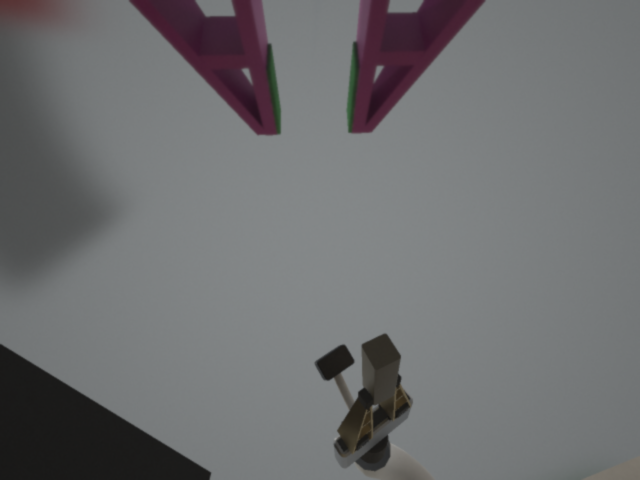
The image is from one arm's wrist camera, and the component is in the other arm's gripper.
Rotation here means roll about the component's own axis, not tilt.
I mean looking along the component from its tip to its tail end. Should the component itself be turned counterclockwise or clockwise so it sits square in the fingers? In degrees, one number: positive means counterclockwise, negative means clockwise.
10
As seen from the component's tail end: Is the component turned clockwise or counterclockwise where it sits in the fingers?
counterclockwise
